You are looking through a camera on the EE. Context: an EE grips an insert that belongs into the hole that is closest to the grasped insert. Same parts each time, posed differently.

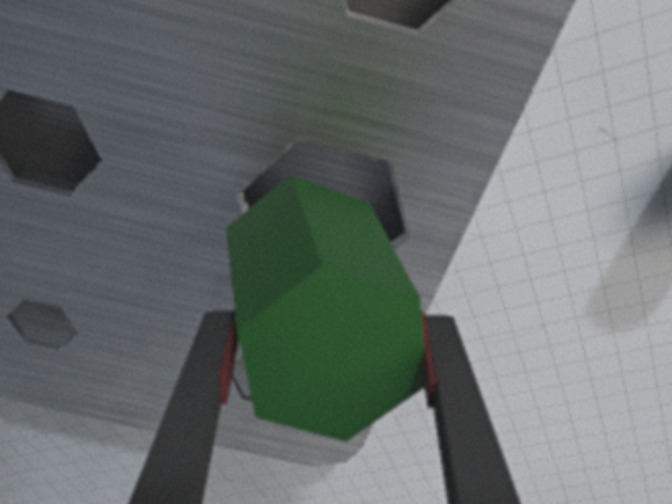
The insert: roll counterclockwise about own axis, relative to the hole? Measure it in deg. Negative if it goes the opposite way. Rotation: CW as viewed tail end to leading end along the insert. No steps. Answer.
-9
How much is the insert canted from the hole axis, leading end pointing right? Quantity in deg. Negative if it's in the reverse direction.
-11
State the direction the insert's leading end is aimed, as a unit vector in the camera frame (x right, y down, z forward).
[-0.11, -0.53, 0.84]

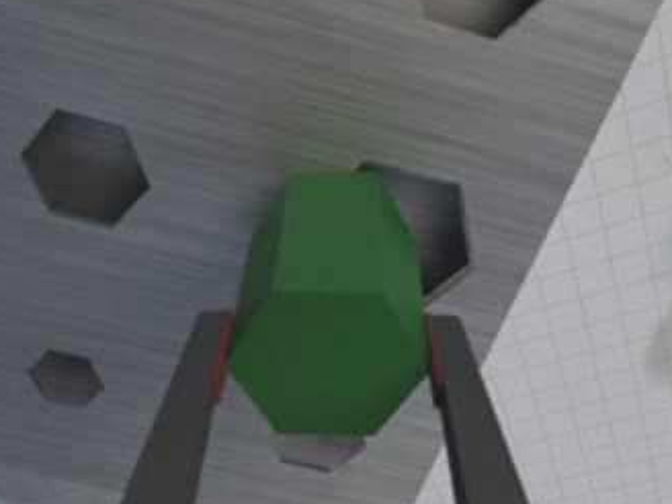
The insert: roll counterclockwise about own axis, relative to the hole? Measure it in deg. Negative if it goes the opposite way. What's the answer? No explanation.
15
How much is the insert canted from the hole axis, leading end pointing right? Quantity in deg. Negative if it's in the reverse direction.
0
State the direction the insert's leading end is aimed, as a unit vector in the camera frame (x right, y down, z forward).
[0.06, -0.62, 0.78]

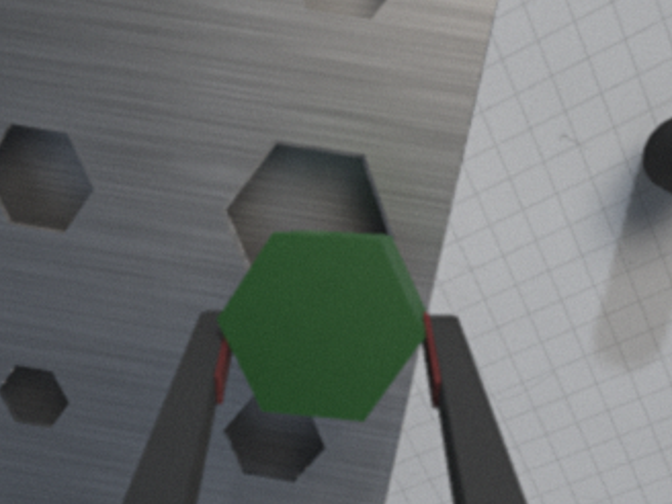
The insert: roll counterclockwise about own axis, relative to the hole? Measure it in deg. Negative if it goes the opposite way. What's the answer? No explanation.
6
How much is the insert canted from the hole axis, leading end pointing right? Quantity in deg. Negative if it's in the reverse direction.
3
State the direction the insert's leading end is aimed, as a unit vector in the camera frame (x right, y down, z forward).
[0.16, -0.18, 0.97]

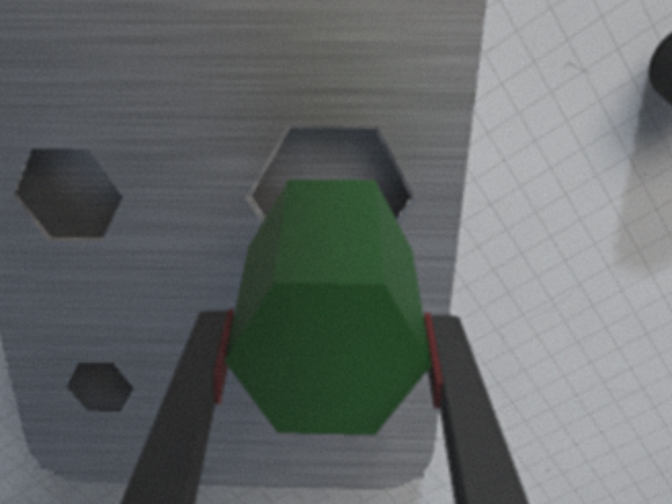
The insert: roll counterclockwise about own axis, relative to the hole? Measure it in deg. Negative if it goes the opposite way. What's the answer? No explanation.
0
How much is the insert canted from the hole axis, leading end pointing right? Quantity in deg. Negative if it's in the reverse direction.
0
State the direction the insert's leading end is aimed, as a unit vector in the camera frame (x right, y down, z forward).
[0.05, -0.56, 0.82]
